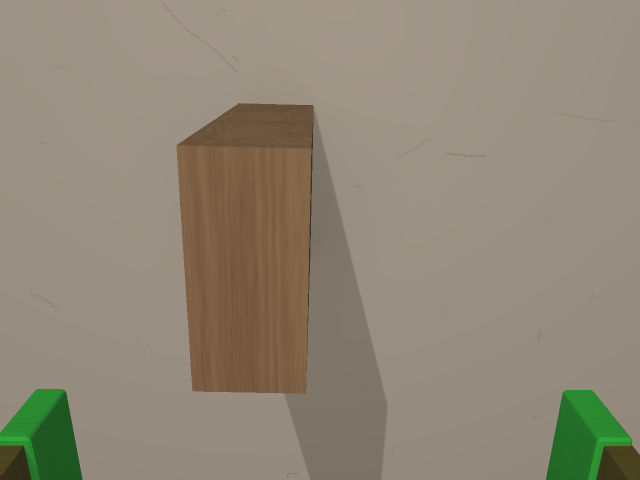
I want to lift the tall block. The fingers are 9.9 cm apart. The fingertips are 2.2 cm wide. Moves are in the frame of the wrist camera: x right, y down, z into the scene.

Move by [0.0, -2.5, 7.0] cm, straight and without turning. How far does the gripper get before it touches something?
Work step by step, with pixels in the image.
Path of the gripper's tip: [315, 439] to [315, 287]
Height above the table: 8.4 cm to 0.9 cm
After 6.4 cm, the body of the gripper hits the tall block at [306, 392].
Answer: About 6.4 cm
